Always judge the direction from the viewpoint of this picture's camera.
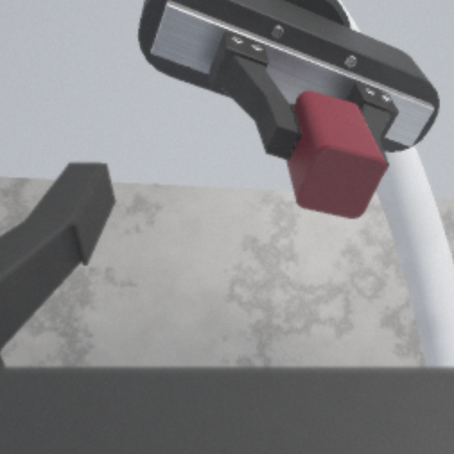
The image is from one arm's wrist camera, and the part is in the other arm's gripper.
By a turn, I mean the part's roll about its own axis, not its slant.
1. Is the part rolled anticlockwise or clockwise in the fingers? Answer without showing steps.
anticlockwise
